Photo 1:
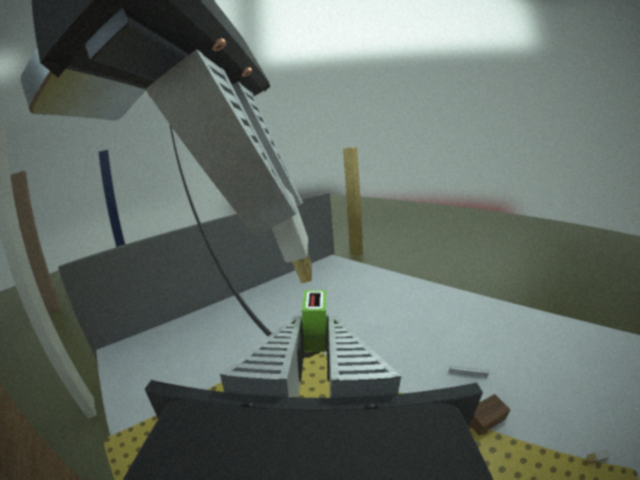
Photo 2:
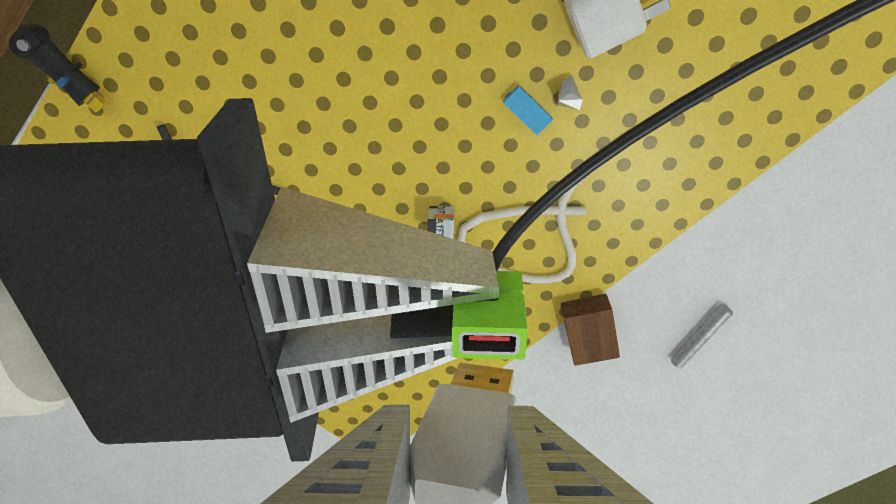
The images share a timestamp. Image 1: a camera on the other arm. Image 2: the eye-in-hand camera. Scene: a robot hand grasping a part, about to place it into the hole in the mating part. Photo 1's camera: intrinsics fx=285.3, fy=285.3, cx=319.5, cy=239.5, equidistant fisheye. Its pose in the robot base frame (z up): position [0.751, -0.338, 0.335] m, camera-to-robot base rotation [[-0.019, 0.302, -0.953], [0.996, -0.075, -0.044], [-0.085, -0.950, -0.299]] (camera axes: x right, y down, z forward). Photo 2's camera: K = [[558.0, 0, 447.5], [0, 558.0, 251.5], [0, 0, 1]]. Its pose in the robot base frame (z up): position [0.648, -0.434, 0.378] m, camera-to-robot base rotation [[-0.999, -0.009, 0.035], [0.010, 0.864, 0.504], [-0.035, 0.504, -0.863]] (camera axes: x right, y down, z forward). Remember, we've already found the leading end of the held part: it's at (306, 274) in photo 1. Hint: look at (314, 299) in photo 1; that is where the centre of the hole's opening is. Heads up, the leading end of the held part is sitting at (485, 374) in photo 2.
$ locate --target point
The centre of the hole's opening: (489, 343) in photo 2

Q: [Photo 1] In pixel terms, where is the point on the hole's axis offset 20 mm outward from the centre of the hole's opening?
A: (313, 257)

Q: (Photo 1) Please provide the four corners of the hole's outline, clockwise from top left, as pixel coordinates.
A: (309, 292), (320, 292), (320, 307), (307, 307)

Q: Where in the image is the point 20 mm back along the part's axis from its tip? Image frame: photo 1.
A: (290, 232)

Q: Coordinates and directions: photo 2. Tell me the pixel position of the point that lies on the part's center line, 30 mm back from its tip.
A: (456, 466)

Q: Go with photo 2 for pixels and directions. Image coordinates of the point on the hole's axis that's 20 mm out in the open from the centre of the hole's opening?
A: (490, 410)

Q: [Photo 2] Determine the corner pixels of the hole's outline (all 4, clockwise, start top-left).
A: (462, 334), (516, 336), (515, 352), (462, 350)

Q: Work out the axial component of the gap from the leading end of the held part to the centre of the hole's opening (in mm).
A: 12.7 mm

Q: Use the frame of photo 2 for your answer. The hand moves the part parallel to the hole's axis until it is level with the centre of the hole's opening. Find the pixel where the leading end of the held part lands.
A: (485, 334)

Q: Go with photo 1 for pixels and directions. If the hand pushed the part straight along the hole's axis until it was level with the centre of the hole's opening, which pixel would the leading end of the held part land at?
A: (307, 300)

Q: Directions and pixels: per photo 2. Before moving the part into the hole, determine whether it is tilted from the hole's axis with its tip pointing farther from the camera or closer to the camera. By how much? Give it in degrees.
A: farther, 16°

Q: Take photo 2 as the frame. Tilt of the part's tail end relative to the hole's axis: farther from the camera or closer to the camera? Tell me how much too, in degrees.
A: closer, 16°

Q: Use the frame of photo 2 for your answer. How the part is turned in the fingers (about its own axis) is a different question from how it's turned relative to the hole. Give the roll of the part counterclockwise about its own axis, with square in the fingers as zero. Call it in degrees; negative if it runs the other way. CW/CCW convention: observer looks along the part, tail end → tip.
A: -1

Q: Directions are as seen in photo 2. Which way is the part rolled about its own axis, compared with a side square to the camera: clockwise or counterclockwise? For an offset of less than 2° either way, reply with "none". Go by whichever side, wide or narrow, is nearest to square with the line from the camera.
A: counterclockwise

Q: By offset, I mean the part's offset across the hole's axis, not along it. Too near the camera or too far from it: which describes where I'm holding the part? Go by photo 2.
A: Too near the camera.

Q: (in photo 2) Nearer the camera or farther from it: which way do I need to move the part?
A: Farther from it.

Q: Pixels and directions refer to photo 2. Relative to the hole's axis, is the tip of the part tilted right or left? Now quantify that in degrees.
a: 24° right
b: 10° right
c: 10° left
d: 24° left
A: b

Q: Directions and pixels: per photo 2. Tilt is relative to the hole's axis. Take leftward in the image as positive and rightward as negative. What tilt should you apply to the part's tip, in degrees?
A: 10°

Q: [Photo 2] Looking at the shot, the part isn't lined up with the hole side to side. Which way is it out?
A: Left

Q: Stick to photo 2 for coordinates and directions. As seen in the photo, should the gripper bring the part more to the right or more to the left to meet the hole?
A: It should bring it more to the right.

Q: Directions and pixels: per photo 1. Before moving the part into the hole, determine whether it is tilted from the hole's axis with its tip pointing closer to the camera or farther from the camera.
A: farther

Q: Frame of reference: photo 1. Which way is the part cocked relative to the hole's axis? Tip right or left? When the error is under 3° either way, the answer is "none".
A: right

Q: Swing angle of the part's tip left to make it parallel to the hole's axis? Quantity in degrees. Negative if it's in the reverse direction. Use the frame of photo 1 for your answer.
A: 16
